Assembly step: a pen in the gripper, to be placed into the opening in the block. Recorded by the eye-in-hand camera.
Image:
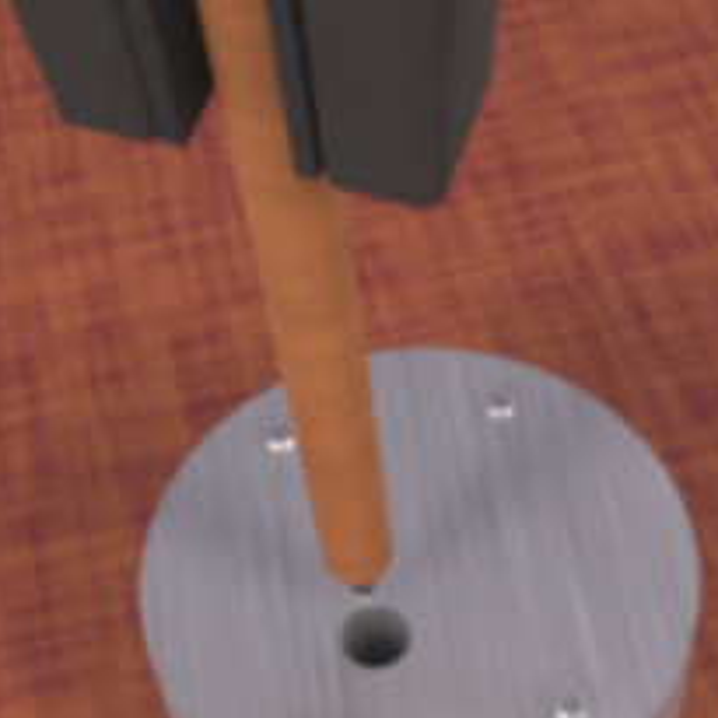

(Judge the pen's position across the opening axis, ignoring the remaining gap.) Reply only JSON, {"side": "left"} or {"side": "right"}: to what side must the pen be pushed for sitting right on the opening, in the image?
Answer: {"side": "right"}

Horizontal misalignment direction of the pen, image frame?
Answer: left

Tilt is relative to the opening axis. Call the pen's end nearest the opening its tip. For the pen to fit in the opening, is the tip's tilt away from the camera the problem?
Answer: Yes

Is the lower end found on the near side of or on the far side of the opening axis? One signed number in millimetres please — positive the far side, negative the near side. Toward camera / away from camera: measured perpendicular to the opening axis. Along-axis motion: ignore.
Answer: 2.9

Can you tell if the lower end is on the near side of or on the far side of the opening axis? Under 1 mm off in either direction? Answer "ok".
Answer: Far side

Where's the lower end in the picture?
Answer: (365, 599)

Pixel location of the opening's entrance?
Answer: (375, 637)

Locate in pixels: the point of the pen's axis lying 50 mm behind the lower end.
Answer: (328, 390)

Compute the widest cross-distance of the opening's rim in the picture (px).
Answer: 71 px

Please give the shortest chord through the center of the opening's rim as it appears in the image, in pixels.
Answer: 62 px

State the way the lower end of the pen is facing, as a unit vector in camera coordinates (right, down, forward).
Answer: [0.05, 0.46, 0.88]

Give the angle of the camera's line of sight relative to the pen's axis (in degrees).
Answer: 23°

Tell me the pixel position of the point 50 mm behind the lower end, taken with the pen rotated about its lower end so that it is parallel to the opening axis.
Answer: (336, 327)
